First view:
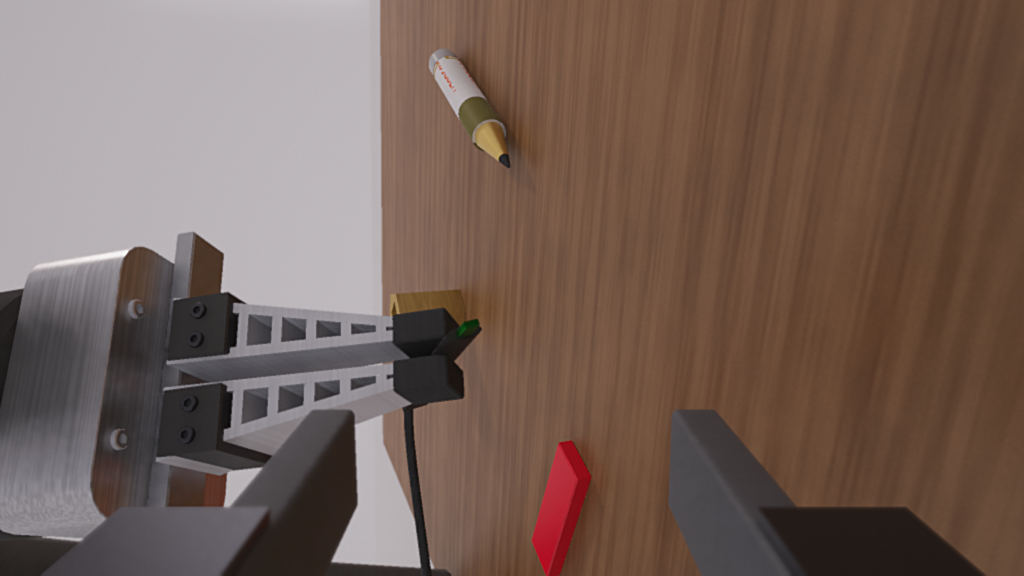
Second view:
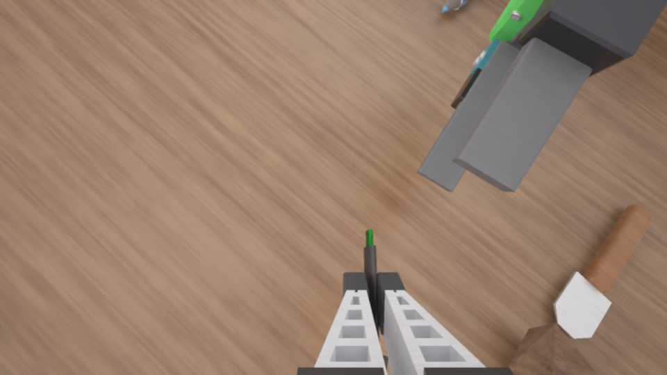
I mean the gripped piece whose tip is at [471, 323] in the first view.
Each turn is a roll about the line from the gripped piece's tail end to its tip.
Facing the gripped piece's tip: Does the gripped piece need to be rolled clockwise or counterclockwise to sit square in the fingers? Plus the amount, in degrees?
16.3 degrees clockwise
